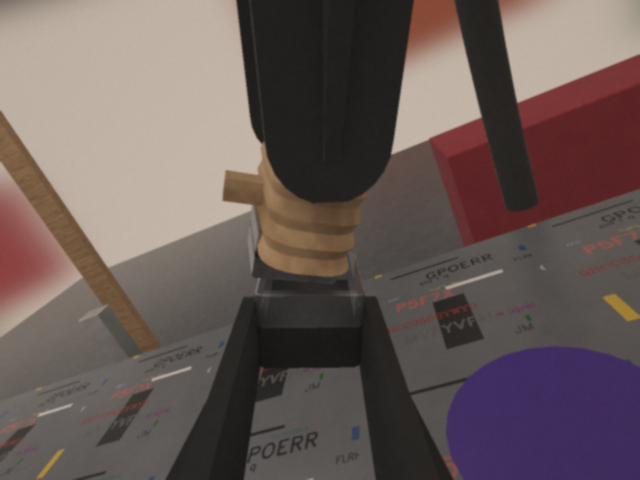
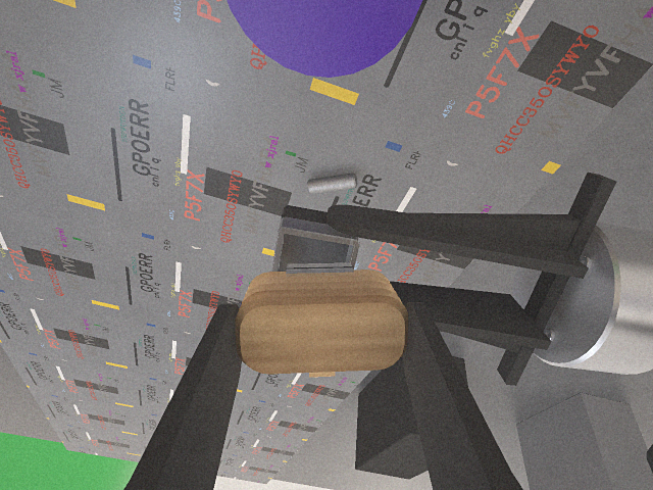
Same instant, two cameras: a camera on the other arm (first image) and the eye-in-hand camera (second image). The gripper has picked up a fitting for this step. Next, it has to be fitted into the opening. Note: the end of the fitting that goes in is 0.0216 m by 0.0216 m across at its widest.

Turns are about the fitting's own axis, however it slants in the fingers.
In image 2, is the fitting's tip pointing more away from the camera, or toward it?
Away
